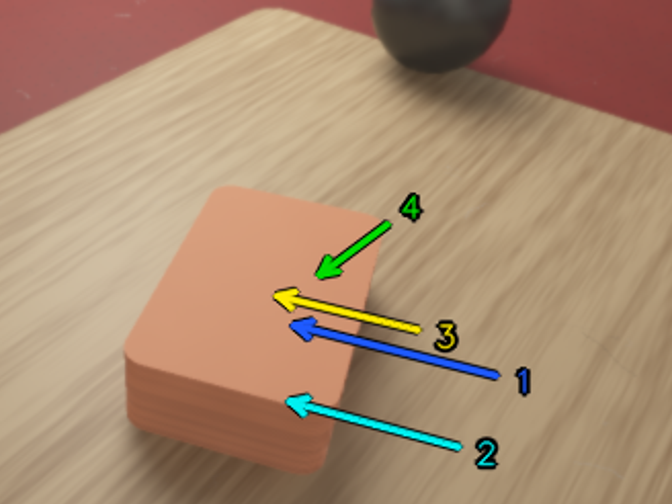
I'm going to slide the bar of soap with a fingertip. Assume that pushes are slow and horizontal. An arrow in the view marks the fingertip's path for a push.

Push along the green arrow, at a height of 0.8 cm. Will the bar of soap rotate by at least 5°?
No.
